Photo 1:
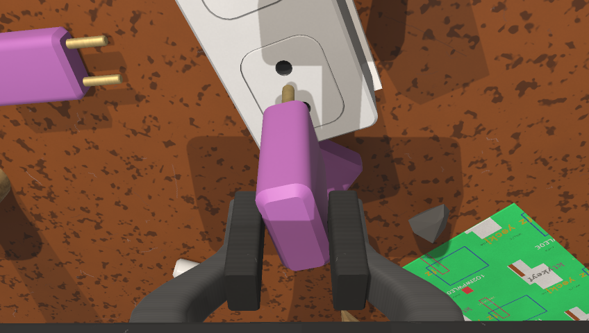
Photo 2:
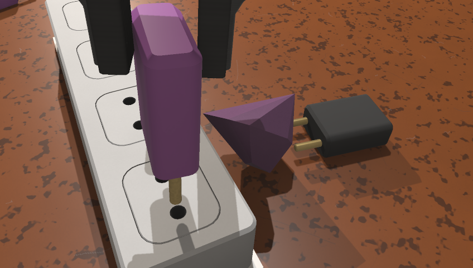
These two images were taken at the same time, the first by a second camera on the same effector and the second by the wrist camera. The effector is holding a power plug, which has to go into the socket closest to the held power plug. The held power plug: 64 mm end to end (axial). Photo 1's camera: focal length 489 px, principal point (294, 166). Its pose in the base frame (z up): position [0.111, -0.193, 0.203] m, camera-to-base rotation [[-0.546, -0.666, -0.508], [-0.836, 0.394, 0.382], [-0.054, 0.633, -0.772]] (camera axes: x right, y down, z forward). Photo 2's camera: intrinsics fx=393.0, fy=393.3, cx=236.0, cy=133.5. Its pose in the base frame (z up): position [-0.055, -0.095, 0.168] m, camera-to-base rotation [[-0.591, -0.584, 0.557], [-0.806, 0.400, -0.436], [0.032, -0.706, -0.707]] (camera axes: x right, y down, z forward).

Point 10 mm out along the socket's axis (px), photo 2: (167, 178)
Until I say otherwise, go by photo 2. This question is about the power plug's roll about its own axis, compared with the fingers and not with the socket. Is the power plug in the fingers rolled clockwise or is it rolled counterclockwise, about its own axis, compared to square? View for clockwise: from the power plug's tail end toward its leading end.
Counterclockwise
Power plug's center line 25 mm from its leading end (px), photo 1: (295, 151)
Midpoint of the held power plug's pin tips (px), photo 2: (170, 180)
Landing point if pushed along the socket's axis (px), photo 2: (172, 199)
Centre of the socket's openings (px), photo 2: (170, 193)
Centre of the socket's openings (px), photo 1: (293, 88)
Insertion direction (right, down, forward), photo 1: [0.05, -0.63, 0.77]
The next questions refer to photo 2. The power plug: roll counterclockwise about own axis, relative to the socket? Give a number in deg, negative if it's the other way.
-7
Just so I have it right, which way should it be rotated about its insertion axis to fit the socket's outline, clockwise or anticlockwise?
Anticlockwise
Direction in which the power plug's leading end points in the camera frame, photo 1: [0.00, -0.62, 0.79]
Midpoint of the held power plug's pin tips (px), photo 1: (295, 111)
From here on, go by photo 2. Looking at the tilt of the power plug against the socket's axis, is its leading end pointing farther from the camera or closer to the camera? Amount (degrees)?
1 deg closer
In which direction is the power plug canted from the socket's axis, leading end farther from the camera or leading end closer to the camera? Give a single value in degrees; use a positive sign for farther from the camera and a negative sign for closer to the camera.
-1
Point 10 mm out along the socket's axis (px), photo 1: (292, 102)
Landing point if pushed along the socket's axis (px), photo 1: (296, 94)
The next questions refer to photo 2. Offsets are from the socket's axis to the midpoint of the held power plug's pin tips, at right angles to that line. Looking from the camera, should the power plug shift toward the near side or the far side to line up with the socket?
Far side
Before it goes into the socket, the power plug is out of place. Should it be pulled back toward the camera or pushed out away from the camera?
Pushed out
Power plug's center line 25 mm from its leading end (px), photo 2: (168, 132)
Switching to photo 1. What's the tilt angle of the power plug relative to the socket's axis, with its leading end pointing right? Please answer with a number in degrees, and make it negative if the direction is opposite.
-3
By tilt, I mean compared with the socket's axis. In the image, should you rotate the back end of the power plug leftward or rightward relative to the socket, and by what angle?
Leftward, 3°
